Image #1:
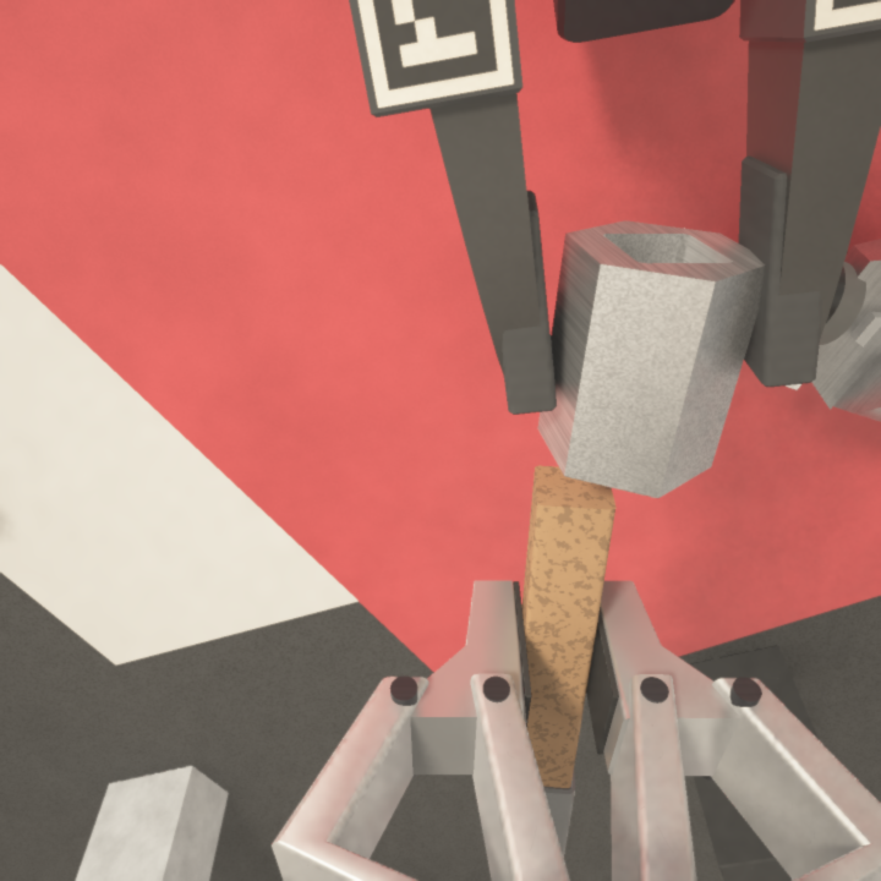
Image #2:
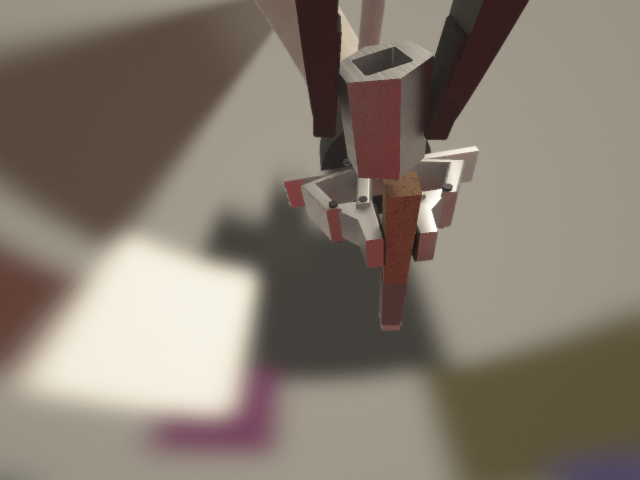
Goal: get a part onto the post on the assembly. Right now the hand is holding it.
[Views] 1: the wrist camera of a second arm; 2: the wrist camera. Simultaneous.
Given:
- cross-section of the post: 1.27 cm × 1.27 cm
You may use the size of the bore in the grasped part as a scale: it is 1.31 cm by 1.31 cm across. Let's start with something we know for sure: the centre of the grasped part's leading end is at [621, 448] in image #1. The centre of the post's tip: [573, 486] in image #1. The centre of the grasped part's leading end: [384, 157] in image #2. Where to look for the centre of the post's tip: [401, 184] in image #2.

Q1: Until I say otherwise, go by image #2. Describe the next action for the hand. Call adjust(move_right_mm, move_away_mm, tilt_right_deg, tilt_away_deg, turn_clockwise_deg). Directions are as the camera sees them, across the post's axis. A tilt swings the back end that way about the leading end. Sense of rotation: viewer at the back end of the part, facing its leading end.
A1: adjust(6.6, -3.0, 3, -2, 15)
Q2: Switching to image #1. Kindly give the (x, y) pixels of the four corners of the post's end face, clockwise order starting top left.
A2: [534, 465], [606, 469], [616, 510], [537, 505]
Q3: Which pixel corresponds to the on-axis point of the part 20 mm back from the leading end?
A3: [647, 329]
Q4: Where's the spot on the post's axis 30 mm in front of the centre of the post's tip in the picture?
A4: [595, 316]
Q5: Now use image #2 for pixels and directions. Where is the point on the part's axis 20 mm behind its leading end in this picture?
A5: [382, 102]
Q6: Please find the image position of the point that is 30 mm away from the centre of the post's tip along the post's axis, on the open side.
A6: [408, 108]
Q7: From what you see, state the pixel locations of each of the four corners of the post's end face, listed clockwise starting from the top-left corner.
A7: [382, 174], [416, 170], [422, 194], [386, 198]
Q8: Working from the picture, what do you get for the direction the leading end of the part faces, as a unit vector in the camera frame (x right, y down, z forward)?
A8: [0.21, 0.62, 0.76]
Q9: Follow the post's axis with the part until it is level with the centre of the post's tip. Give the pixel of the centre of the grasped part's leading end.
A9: [384, 178]
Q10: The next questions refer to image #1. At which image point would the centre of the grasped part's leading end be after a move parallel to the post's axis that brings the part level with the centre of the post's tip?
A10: [612, 501]
